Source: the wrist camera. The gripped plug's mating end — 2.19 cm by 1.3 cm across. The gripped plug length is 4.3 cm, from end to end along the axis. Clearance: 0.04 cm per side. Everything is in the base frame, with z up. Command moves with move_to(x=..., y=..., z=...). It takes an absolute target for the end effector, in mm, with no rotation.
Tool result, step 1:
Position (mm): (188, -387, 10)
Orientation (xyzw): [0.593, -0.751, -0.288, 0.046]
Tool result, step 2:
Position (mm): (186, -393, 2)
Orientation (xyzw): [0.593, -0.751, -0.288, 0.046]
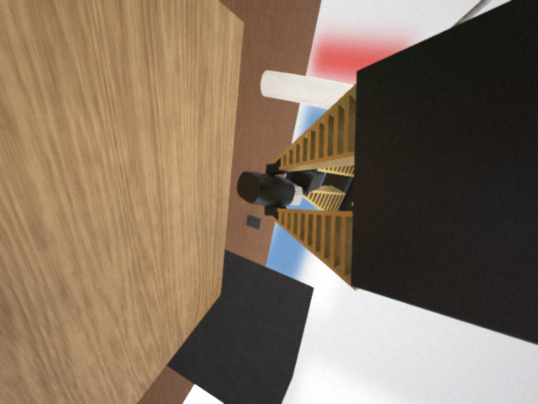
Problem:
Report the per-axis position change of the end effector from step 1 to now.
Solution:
(-2, -6, -8)
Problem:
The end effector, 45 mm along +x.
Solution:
move_to(x=231, y=-393, z=2)
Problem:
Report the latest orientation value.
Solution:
[0.593, -0.751, -0.288, 0.046]
